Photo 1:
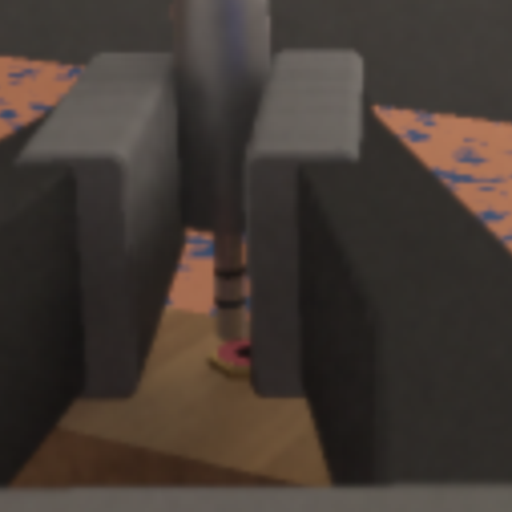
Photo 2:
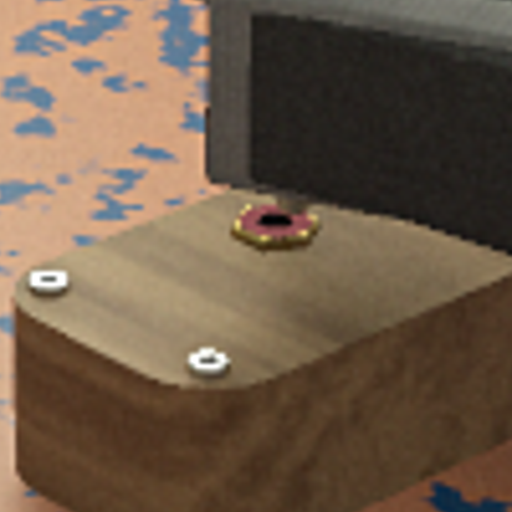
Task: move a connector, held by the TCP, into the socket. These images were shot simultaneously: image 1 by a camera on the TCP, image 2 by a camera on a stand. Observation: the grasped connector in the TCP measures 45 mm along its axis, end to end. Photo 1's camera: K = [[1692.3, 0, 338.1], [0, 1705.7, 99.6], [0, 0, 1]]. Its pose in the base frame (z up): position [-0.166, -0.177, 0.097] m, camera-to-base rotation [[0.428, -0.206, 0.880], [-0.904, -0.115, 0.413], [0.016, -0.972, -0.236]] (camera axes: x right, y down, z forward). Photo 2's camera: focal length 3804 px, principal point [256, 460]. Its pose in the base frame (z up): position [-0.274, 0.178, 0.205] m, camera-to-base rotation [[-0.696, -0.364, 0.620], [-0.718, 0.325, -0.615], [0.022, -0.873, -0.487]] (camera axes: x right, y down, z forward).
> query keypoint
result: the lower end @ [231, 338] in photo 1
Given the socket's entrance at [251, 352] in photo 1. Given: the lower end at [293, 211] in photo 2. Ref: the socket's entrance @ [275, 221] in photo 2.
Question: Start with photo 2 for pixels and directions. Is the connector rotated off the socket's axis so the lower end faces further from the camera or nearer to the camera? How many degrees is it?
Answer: Can't tell exactly from this view: probably between 6.0° nearer and 27.0° further. I'd look again from closer, or from another side.
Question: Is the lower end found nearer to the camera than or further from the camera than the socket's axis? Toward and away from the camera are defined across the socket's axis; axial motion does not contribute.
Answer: nearer
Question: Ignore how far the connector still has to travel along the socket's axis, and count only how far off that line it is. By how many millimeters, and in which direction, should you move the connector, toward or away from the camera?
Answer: 3.0 mm away from the camera
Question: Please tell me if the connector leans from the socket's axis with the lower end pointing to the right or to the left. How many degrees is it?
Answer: Unclear from this view: somewhere between 14.0° left and 19.0° right. A closer look or another angle would help.
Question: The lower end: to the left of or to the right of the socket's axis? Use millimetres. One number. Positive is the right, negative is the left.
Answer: 1.9
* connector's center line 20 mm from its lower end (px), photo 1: [225, 167]
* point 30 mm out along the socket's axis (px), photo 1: [252, 97]
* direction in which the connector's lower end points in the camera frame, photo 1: [0.02, 0.97, 0.24]
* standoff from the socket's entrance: 2.7 mm
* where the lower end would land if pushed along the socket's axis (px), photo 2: [292, 233]
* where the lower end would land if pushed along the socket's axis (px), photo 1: [231, 361]
